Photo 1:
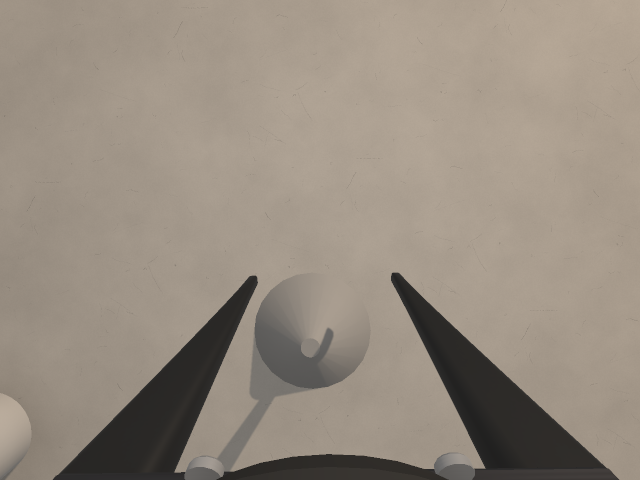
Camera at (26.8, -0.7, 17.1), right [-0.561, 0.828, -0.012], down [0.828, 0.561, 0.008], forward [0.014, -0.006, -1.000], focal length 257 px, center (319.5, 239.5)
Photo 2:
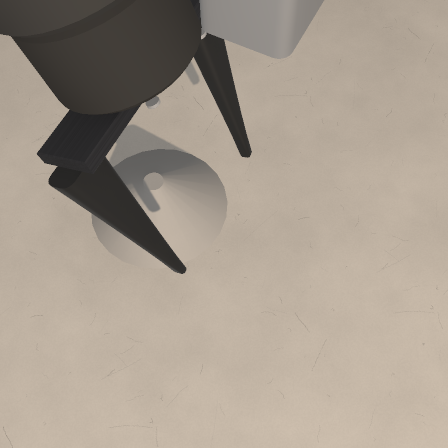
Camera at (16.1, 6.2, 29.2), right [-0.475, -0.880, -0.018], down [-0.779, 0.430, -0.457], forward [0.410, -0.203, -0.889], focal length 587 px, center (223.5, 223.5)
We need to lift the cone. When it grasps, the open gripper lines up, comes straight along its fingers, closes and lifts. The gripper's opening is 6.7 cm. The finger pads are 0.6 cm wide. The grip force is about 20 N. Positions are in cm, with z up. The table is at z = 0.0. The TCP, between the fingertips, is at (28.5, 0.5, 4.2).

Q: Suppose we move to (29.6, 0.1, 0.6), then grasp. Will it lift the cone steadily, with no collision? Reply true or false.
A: false

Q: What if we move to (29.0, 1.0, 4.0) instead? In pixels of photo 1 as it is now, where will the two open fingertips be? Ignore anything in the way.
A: (260, 293) and (391, 290)

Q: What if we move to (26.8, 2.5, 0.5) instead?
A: (312, 265) and (416, 263)

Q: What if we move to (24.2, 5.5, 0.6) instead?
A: (373, 258) and (479, 255)

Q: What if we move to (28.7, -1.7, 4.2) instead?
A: (220, 258) and (353, 255)
